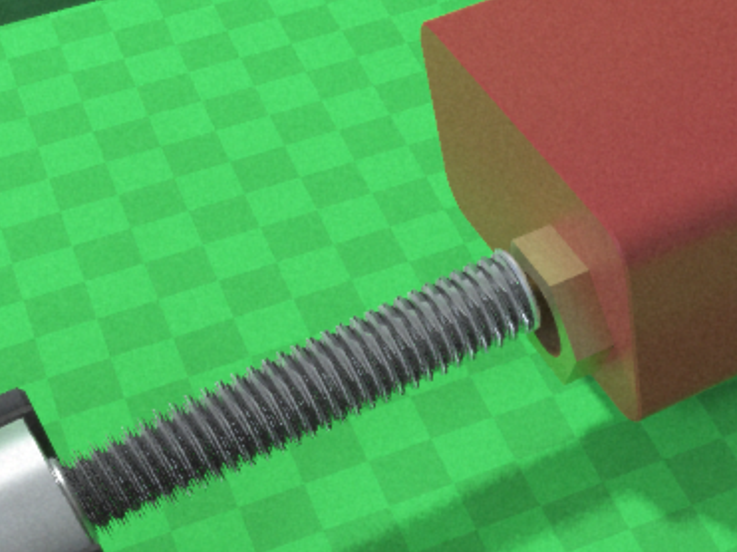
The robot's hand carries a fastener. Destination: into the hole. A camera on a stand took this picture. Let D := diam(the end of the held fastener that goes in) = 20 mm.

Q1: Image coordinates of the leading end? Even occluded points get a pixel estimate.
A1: [520, 288]

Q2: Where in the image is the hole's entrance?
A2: [538, 314]

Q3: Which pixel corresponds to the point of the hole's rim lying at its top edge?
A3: [519, 270]

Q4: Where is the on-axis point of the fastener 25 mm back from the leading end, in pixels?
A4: [418, 337]

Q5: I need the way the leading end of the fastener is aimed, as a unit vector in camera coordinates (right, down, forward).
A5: [0.83, -0.45, 0.33]

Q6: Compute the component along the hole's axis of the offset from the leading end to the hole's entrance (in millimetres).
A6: 1

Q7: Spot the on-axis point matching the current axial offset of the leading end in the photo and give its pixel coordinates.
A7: [536, 315]

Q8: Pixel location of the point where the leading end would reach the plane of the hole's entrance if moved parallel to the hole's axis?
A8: [522, 287]

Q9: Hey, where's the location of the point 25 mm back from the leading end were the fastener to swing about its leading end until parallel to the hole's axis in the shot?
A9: [415, 332]

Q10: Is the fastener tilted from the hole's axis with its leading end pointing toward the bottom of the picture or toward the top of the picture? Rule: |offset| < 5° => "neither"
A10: neither

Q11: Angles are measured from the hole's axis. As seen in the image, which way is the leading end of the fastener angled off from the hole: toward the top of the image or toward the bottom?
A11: top

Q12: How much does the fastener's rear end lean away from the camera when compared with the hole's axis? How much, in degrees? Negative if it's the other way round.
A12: 0

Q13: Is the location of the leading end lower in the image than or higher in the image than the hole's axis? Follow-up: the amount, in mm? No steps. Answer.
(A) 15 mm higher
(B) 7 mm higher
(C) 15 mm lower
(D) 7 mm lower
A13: B

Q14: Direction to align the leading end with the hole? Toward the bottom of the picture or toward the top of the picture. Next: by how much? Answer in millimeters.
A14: 7 mm down

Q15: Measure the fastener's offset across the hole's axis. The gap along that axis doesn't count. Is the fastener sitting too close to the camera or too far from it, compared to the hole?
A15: Too far
